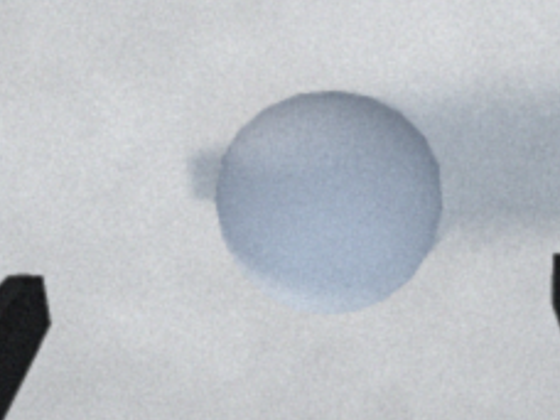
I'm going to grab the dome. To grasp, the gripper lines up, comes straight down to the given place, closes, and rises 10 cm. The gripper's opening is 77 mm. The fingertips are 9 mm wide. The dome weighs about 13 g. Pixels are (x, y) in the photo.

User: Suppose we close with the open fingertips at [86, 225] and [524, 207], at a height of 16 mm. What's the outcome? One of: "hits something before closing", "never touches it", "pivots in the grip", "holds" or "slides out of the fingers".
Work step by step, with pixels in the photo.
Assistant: Way in: clear.
The fingers overlap it by 6 mm from their tips.
They meet a corner or a slope.
That's too steep for friction to hold.
Answer: slides out of the fingers
